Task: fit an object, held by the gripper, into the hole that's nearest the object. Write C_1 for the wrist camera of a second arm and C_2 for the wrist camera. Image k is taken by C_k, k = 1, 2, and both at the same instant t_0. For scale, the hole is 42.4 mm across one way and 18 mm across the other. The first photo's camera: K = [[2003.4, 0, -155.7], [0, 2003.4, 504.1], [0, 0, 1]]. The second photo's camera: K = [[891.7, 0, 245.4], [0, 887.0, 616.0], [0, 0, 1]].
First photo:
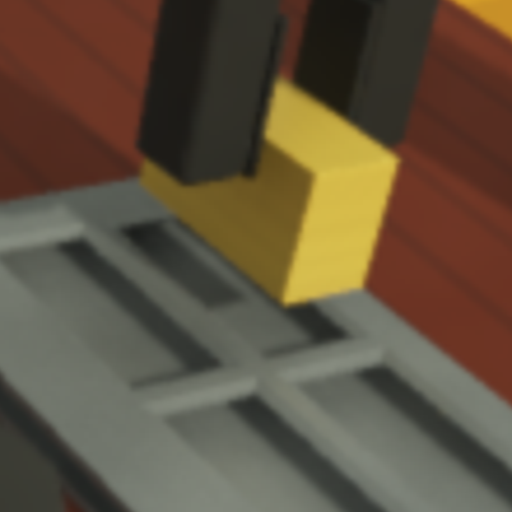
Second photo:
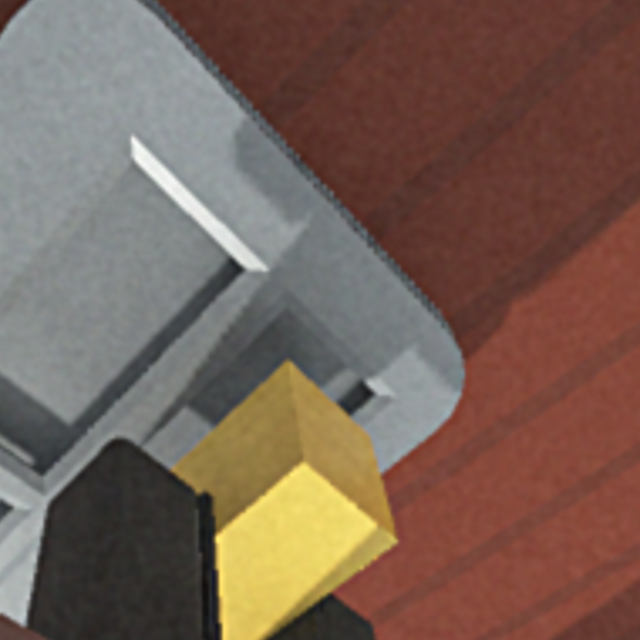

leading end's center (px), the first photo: (246, 234)
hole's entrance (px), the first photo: (231, 275)
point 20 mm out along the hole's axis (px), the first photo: (257, 168)
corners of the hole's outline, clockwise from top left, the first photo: (116, 222), (202, 206), (354, 331), (264, 352)
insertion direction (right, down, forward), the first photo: [-0.09, 0.79, 0.61]
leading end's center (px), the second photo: (221, 493)
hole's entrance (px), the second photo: (224, 455)
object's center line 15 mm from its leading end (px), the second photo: (224, 563)
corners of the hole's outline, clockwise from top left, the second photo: (82, 508), (287, 310), (378, 397), (173, 571)
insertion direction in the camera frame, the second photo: [-0.04, -0.68, 0.73]
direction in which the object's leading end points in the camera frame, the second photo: [-0.04, -0.68, 0.73]
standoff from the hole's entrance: 8 mm
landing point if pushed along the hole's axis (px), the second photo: (220, 460)
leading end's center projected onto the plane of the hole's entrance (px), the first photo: (236, 278)
